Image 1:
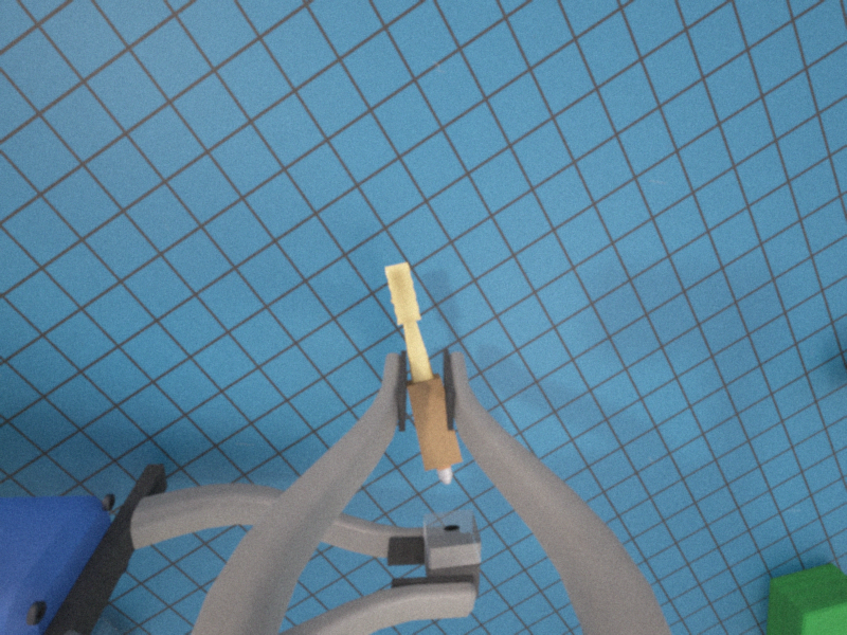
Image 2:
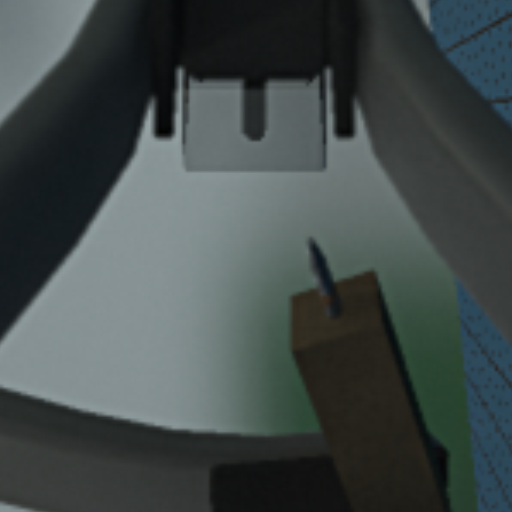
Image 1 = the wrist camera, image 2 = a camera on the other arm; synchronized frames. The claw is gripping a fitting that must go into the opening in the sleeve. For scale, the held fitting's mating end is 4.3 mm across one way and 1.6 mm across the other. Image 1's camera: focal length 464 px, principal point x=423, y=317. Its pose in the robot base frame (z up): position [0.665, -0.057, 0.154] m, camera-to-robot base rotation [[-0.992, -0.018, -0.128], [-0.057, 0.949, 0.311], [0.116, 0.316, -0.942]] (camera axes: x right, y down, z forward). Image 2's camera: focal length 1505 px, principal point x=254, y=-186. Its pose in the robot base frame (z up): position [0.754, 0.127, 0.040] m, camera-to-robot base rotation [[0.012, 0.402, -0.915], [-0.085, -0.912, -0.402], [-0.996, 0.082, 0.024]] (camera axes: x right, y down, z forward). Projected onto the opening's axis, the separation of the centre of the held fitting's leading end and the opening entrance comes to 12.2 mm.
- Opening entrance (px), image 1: x=451, y=527
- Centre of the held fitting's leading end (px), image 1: x=447, y=483
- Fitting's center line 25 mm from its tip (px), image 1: x=428, y=403
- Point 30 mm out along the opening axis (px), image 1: x=452, y=446
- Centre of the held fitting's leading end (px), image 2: x=310, y=241
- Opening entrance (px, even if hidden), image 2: x=254, y=127
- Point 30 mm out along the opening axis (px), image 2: x=254, y=393
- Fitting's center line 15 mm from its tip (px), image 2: x=360, y=380
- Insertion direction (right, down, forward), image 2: [0.00, -0.95, -0.32]
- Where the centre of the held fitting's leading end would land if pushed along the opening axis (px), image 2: x=312, y=129
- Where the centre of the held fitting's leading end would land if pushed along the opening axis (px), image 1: x=447, y=514

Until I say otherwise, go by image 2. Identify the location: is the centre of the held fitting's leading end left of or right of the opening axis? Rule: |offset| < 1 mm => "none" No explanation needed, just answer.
Right

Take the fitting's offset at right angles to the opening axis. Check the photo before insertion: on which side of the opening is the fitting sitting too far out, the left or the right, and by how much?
The right, 5.3 mm

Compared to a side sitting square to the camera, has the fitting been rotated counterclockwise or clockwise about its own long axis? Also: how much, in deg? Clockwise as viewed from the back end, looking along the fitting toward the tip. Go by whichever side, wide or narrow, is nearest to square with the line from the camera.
Can't tell exactly from this view: probably between 1 degree counterclockwise and 35 degrees counterclockwise. A closer look or another angle would help.

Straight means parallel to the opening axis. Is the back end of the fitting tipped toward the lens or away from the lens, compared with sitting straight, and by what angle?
Toward the lens, 10°

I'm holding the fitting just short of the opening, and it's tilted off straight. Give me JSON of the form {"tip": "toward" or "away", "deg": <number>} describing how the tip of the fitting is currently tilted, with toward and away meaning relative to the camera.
{"tip": "away", "deg": 10}

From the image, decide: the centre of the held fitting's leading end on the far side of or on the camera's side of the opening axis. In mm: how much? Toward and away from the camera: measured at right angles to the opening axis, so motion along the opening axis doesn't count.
Camera's side, 0.3 mm

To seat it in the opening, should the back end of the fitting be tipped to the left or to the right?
left
